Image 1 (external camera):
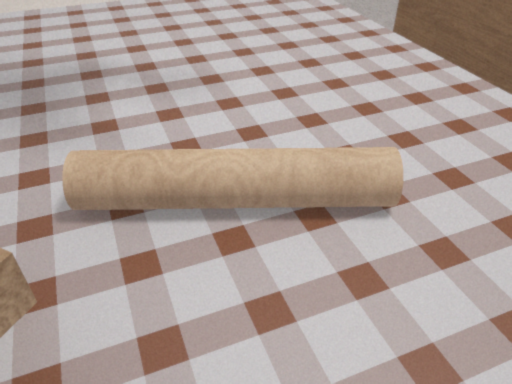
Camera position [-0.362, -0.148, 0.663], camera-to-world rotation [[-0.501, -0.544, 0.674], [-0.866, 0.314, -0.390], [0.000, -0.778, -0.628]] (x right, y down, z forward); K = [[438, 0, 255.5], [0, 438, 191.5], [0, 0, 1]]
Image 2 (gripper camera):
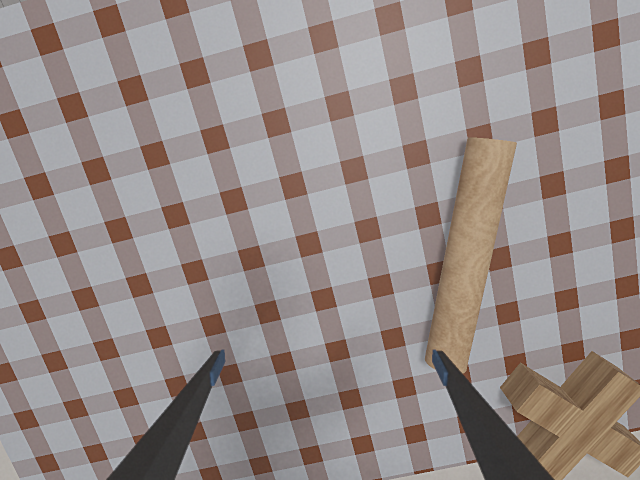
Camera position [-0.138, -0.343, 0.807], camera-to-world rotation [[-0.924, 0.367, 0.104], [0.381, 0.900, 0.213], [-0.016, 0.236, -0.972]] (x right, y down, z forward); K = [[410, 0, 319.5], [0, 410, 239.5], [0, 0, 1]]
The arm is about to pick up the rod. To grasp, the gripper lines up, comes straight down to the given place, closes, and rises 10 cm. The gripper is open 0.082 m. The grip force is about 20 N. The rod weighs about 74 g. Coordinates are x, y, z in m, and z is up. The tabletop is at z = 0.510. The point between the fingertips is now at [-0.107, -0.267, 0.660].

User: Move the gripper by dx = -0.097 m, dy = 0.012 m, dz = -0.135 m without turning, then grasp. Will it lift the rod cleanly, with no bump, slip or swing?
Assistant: Yes

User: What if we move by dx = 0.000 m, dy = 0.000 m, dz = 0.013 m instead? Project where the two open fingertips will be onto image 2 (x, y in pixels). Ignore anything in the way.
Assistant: [216, 373] and [440, 373]

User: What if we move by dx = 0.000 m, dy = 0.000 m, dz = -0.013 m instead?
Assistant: [232, 340] and [424, 339]

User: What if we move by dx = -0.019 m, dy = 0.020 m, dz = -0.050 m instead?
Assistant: [296, 326] and [454, 326]

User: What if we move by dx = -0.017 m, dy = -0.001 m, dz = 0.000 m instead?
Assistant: [263, 338] and [473, 337]
